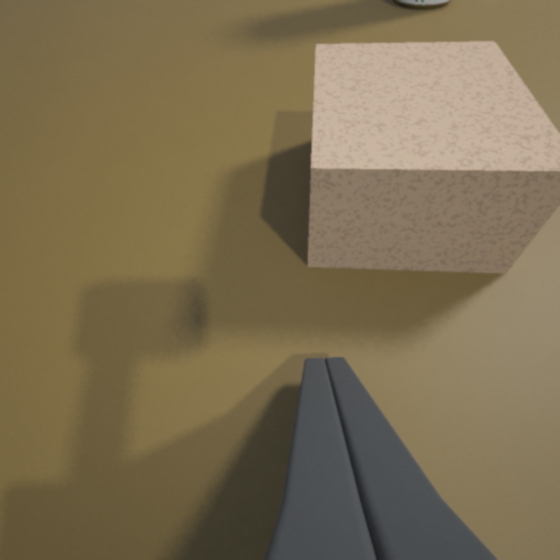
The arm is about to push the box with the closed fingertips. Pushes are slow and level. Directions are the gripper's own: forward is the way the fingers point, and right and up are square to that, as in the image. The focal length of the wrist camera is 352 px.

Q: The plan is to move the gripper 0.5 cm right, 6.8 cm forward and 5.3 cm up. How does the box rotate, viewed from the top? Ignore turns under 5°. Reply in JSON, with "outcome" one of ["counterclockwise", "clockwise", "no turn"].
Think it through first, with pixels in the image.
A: The push goes from (324, 367) to (316, 181).
In the image, it goes mostly up.
The center of mass is at (404, 150). Projected to the push's height, it's at (394, 185).
The push's line passes left of the center of mass.
Pushing up, left of the center of mass, turns it clockwise.
Answer: {"outcome": "clockwise"}
